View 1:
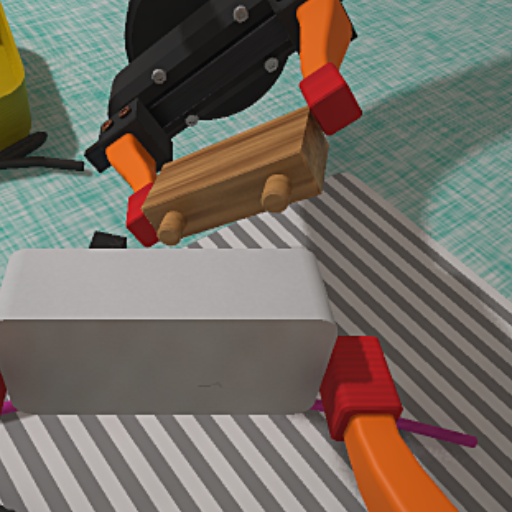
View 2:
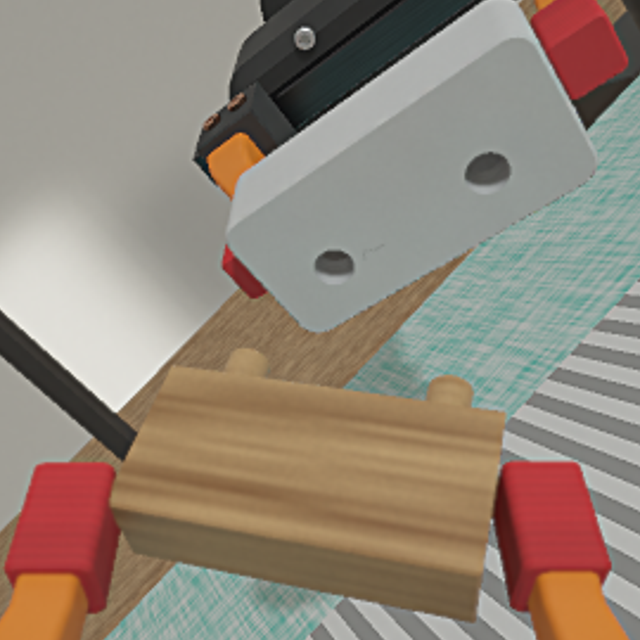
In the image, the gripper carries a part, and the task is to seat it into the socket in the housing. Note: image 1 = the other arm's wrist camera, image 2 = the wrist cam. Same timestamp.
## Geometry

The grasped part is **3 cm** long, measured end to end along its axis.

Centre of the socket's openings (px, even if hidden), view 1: [169, 310]
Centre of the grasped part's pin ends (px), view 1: [218, 221]
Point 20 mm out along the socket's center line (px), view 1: [168, 243]
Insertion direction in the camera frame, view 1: [0.00, 0.71, -0.71]
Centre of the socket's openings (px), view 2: [407, 222]
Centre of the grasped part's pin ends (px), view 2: [348, 373]
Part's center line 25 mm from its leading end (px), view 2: [299, 528]
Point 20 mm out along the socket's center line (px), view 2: [414, 295]
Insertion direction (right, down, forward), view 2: [0.04, -0.67, 0.74]
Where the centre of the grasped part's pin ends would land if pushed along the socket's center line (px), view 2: [348, 261]
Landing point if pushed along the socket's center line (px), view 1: [228, 311]
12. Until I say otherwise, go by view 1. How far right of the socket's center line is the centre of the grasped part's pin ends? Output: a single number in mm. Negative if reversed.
11.4
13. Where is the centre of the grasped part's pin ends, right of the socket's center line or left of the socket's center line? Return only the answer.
Right
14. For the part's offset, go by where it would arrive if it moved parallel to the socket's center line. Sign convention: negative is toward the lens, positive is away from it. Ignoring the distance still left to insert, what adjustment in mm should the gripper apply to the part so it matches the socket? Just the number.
-1.4
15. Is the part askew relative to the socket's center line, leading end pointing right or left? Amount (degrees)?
Left, 16.2 degrees
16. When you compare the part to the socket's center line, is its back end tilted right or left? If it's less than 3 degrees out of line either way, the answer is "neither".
Right
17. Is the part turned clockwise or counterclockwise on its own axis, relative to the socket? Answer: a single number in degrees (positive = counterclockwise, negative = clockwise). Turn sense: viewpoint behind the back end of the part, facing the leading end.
-32.4
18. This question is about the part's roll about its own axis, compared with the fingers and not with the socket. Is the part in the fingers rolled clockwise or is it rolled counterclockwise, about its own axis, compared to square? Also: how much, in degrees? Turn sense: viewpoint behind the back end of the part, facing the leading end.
Counterclockwise, 6.0 degrees
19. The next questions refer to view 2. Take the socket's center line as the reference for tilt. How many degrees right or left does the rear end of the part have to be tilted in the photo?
13.9° right.
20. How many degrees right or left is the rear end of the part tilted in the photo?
13.9° left.
